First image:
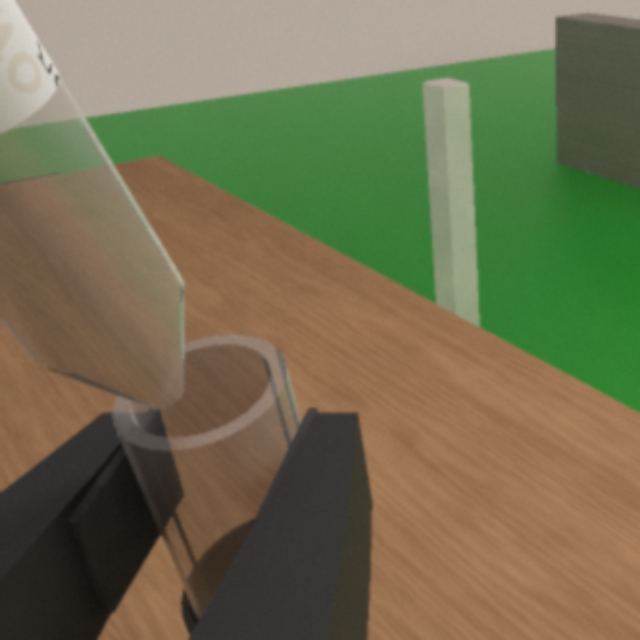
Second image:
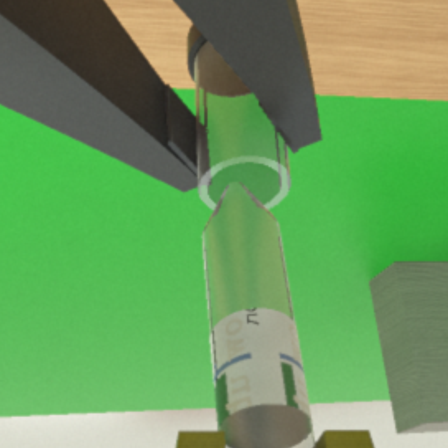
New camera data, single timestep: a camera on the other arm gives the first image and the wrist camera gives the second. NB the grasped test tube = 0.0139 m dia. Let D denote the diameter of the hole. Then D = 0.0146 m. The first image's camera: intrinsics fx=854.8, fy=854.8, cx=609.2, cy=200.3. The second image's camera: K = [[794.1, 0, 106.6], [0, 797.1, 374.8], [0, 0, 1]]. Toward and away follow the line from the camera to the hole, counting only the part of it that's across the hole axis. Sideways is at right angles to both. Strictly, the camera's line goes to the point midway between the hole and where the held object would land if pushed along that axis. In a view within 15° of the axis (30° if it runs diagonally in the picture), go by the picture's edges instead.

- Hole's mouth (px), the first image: (202, 387)
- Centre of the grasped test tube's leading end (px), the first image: (166, 395)
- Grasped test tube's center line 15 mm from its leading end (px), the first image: (95, 295)
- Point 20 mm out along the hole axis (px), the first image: (151, 239)
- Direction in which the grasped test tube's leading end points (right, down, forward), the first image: [0.11, 0.76, 0.64]
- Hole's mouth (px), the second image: (244, 187)
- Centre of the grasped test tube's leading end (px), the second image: (235, 188)
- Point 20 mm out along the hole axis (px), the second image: (249, 273)
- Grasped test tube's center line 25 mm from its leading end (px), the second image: (247, 287)
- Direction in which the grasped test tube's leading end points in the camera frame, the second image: [0.01, -0.81, 0.59]
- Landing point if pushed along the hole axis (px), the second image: (233, 170)
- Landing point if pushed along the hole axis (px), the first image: (177, 425)
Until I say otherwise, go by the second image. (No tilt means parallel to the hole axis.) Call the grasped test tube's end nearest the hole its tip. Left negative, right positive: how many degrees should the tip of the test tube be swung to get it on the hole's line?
2.5°
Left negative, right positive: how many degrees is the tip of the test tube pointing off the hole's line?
-2.5°
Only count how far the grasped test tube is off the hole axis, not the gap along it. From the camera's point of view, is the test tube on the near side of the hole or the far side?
The near side.
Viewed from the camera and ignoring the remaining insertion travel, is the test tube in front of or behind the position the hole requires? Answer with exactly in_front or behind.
in_front
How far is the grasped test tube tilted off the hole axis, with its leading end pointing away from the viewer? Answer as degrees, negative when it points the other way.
9.9
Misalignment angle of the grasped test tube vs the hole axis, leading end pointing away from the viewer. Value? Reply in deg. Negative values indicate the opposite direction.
9.9
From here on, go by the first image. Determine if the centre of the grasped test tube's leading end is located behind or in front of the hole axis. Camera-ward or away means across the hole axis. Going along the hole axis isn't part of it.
In front
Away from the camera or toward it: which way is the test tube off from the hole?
toward
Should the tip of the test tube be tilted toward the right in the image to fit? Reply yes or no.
no
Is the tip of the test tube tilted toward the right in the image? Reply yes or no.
yes
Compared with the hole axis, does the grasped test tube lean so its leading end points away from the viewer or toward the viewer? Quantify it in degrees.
3.4 degrees away
